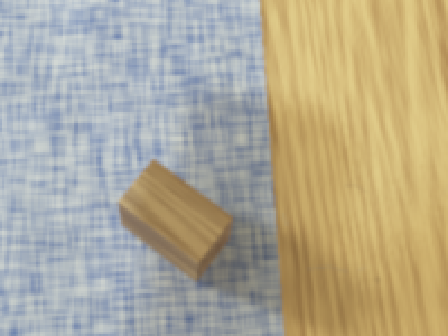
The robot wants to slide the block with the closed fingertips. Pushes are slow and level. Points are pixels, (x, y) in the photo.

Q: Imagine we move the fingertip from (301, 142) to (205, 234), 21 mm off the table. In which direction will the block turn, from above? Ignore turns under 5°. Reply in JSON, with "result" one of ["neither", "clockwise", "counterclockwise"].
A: {"result": "clockwise"}
